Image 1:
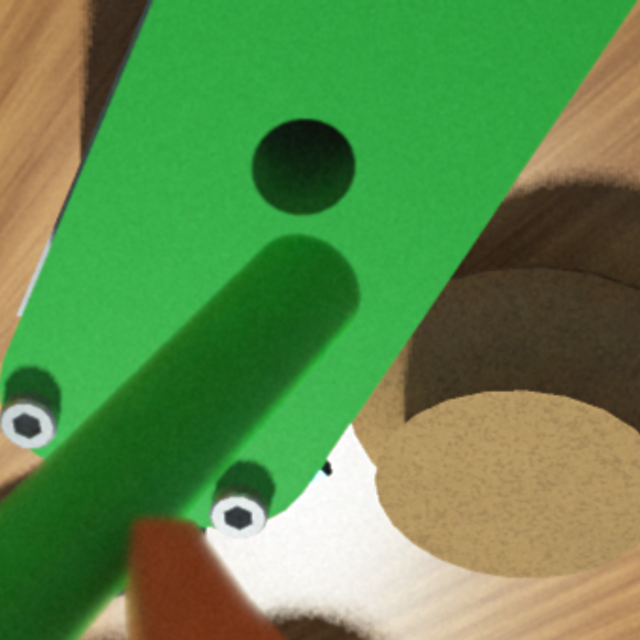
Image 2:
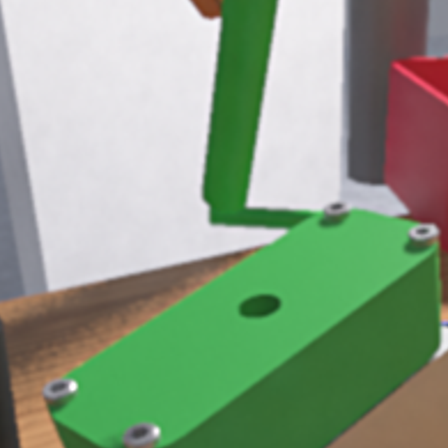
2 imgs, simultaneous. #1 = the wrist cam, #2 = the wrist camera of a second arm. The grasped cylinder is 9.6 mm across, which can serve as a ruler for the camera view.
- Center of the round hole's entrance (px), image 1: (303, 168)
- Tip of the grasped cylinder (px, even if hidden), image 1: (309, 283)
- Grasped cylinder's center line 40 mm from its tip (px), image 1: (47, 560)
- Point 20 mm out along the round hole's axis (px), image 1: (284, 269)
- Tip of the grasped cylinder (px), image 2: (223, 201)
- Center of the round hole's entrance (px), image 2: (259, 306)
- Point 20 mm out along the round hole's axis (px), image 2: (242, 222)
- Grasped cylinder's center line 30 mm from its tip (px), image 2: (243, 53)
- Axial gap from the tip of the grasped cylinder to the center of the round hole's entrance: 25.2 mm
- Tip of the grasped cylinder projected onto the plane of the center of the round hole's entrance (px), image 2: (246, 309)
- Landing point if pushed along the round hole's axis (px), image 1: (329, 152)
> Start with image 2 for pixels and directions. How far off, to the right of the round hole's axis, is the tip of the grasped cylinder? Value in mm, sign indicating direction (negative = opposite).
-2.9
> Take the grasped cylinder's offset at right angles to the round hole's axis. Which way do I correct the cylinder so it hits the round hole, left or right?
right
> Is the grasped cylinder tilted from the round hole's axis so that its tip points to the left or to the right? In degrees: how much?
Left, 18 degrees
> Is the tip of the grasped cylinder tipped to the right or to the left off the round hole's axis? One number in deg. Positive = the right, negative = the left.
-18
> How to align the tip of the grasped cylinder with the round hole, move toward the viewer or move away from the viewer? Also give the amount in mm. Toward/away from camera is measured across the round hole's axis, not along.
Away, 0.4 mm
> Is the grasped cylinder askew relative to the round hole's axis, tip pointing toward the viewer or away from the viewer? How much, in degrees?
Away, 10 degrees
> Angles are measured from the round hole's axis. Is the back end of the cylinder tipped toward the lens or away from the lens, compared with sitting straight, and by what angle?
Toward the lens, 10°
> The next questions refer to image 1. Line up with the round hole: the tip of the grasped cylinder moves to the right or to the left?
Left
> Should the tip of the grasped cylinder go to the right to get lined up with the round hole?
No
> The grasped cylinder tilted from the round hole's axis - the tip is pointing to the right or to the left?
Right
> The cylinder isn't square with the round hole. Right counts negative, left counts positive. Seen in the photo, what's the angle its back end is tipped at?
20°
